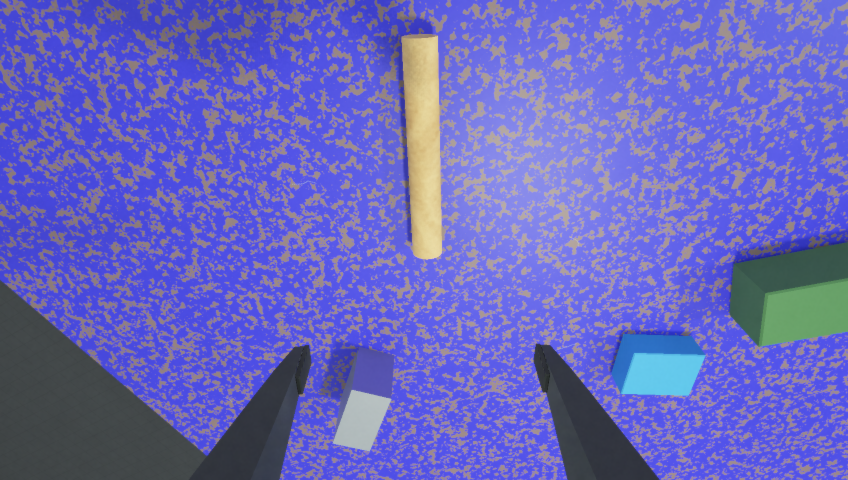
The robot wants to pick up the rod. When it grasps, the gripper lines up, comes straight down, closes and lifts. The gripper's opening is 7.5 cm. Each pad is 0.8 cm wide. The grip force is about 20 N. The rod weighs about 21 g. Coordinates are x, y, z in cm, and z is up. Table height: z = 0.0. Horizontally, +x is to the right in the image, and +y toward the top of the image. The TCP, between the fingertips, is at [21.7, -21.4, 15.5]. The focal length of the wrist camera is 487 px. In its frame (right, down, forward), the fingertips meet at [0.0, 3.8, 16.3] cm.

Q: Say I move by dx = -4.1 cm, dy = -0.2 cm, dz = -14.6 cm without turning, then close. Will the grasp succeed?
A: No.
